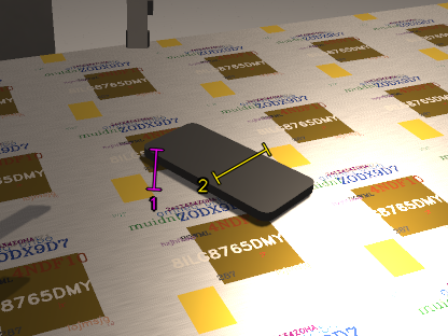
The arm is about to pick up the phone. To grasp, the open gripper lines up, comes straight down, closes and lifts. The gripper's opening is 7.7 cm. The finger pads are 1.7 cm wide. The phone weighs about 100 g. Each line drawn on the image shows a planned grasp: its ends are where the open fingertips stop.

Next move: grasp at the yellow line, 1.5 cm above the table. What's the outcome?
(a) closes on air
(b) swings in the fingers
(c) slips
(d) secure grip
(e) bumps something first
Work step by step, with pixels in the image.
Open fingertips: [216, 178] and [266, 149]
Way in: clear.
Between the pads: nothing. They close 0.5 cm short of it.
Answer: a
